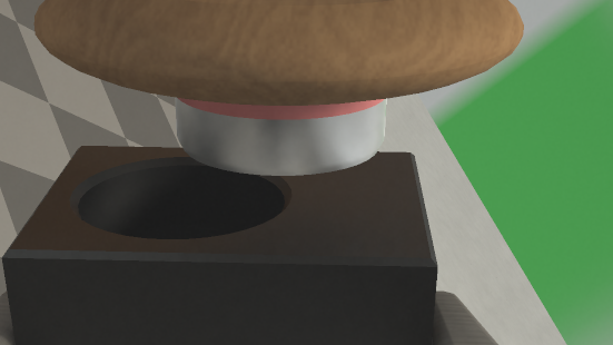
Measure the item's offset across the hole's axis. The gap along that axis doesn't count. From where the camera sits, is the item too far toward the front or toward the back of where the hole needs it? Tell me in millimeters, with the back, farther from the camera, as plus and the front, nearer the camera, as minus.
-6 mm
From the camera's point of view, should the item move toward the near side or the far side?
Toward the far side.
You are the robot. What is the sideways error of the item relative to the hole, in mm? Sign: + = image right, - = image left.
+13 mm
